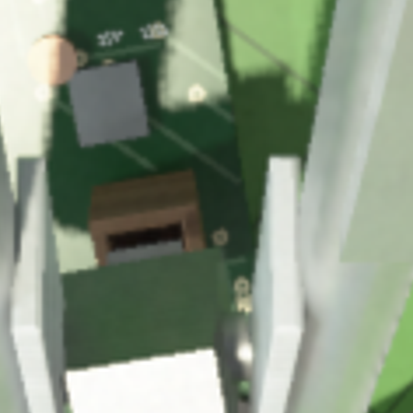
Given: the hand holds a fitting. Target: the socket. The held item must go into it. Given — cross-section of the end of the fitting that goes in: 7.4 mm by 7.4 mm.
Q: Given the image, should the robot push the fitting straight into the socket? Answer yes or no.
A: Yes. It's lined up and straight, so guide it straight in.
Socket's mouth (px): (151, 264)
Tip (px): (150, 280)
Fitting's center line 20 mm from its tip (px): (150, 342)
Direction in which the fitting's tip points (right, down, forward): [0.00, -0.33, 0.95]
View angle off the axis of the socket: 16.0°
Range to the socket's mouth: 20.6 cm
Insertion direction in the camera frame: [0.00, -0.33, 0.94]
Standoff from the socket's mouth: 6 mm
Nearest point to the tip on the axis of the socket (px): (150, 280)
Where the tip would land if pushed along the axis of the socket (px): (150, 264)
